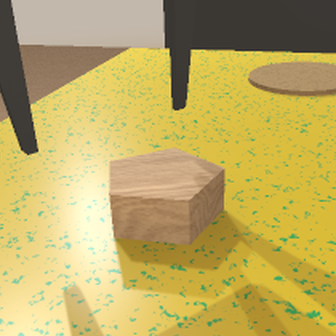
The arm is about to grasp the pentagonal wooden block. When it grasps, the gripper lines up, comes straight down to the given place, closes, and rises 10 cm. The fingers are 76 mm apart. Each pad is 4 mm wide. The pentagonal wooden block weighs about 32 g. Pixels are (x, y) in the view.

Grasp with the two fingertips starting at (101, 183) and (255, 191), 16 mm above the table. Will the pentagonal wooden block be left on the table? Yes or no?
No
